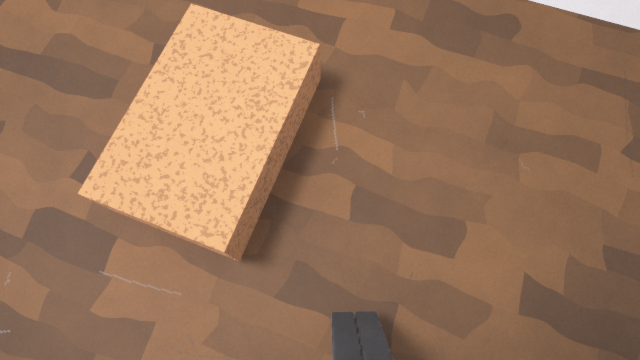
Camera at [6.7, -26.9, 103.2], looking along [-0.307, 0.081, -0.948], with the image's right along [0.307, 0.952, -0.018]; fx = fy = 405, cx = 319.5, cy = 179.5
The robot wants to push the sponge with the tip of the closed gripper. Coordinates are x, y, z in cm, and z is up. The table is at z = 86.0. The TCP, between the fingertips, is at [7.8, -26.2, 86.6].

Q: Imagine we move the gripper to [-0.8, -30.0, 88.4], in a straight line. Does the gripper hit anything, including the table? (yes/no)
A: yes

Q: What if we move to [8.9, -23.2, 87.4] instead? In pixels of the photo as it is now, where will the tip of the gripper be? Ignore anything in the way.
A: [444, 343]

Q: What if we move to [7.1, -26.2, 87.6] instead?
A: [349, 319]

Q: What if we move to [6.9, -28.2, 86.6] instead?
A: [297, 333]

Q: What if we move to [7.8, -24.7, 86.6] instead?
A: [390, 325]
